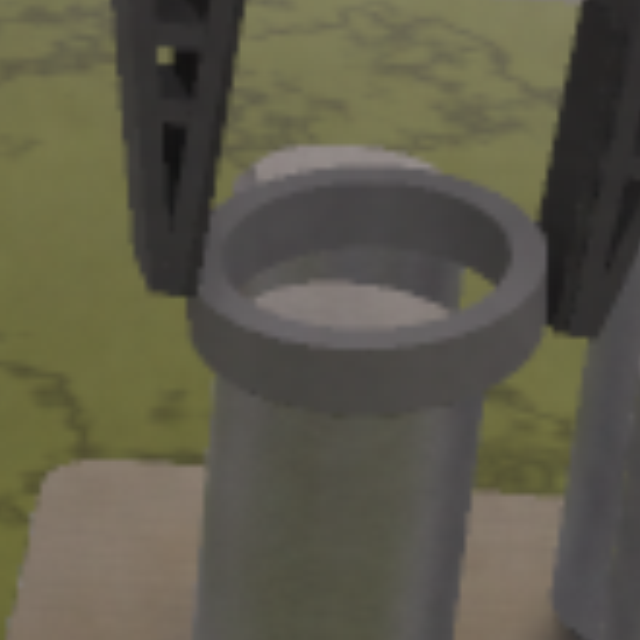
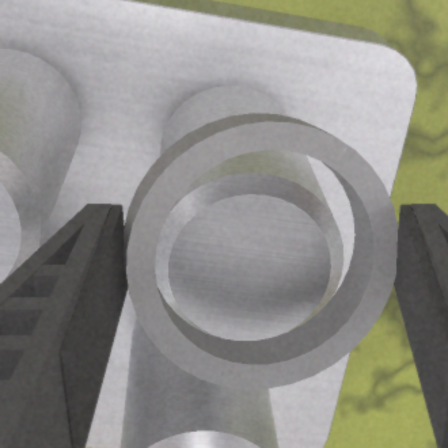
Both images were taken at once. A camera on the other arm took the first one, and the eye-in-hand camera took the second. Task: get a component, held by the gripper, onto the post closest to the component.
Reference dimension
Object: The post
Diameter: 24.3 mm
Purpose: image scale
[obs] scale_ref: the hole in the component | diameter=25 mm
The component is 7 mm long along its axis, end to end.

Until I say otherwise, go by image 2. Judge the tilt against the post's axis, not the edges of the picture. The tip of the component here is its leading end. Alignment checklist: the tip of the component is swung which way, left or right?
left
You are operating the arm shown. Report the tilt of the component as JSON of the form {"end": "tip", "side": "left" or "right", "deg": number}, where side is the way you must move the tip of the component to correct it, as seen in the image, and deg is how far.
{"end": "tip", "side": "right", "deg": 9}
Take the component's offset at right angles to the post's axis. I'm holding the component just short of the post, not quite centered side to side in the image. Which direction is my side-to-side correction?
Leftward.
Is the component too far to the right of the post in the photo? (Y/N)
Y
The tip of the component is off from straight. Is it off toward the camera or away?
away
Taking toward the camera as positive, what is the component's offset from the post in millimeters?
5.0 mm
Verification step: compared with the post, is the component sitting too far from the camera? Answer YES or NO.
NO
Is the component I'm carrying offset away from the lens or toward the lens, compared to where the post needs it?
It's offset toward the lens.
